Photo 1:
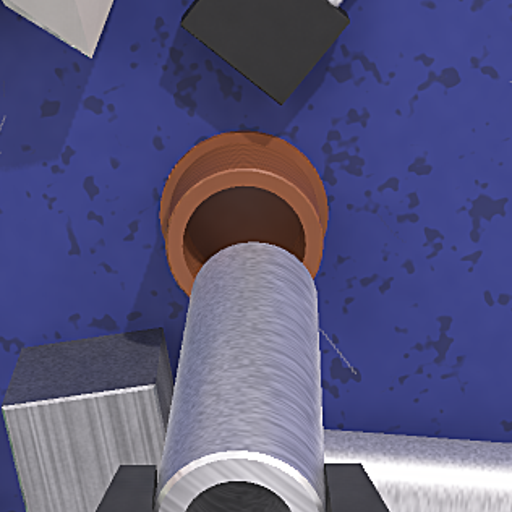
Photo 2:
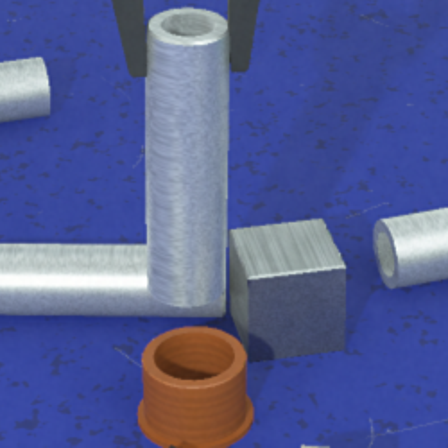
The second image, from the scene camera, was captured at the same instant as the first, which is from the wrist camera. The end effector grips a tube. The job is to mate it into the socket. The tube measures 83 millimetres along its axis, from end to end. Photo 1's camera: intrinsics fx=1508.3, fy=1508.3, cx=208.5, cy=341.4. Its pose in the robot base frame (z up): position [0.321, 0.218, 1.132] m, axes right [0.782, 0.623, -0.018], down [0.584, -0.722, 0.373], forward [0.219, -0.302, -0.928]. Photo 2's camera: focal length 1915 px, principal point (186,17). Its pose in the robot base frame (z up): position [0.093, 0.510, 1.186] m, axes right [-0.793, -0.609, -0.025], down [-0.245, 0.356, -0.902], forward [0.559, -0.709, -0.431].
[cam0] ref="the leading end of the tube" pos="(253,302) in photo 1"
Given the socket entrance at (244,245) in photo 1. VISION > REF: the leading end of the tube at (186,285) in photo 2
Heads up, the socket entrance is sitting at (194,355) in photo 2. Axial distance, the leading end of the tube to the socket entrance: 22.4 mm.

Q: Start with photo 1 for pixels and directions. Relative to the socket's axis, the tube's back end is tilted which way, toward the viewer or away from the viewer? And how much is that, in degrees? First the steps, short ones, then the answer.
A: If it were straight, the tube would be seen about 20° from end-on
It's seen about 21° from end-on
Its back end leans 21 - 20 = 1° away from the viewer, so its leading end points toward the viewer
So: Away, 1 degree

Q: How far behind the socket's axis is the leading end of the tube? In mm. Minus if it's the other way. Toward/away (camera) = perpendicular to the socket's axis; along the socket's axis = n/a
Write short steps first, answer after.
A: Photo 1: leading end at (253,302), socket at (244,245)
Photo 2: leading end at (186,285), socket at (194,355)
Let g be the gap along the axis, d the offset away from photo 1's camera, and s the offset to the right in photo 1
s ≈ 1.6 mm
In photo 1 it looks 10.2 mm out along the axis: 0.31 g + 0.95 d - 0.01 s = 10.2
In photo 2 it looks 20.1 mm out along the axis: 0.81 g + 0.58 d - 0.02 s = 20.1
Solving: g = 22.4 mm, d = 3.4 mm
So: 3.4

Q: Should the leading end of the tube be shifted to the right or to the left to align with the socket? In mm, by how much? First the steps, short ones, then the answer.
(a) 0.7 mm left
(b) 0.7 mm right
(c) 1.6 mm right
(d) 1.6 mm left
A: Leading end at (253,302), socket at (244,245)
Gap along the axis ≈ 22.4 mm
Pushed straight in, it lands at (252,262)
Its miss has a component of 8.3 px to the right
Scale that way ≈ 5.2 px/mm
Offset = 8.3 / 5.2 = 1.6 mm
So: d

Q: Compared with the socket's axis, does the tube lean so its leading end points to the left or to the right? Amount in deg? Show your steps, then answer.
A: Leading end at (253,302)
50 mm back along its center line: (245,422)
If it were straight, that would be at (256,419)
The difference has a component of 11.1 px to the left
At about 6.74 px/mm, that's 11.1 / 6.74 = 1.6 mm
Its back end leans asin(1.6 / 50) = 2° that way, so its leading end points to the right
So: Right, 2 degrees
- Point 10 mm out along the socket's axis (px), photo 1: (244,262)
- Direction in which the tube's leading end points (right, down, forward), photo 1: [0.05, -0.38, 0.92]
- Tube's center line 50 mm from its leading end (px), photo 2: (187,131)
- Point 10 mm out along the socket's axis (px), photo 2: (193,327)
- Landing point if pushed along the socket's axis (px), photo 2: (188,349)
